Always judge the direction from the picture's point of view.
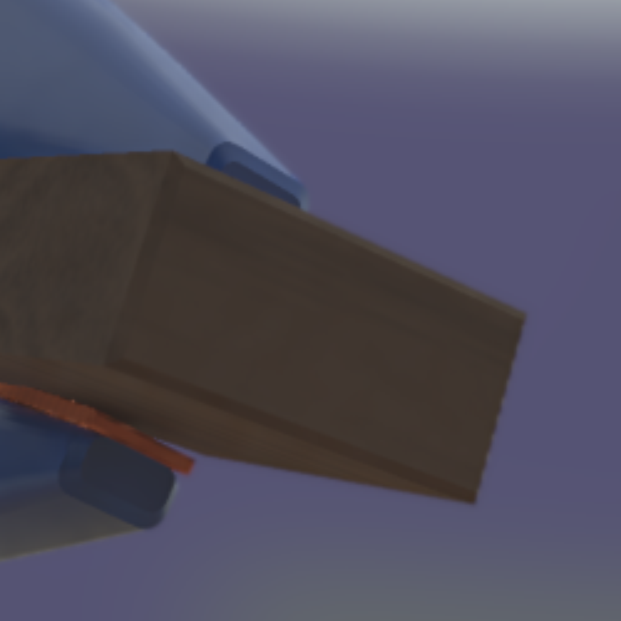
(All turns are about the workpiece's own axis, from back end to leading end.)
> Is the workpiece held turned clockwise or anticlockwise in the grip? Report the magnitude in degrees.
Anticlockwise, 6.0°
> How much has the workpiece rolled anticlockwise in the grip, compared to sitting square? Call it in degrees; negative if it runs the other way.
6.0
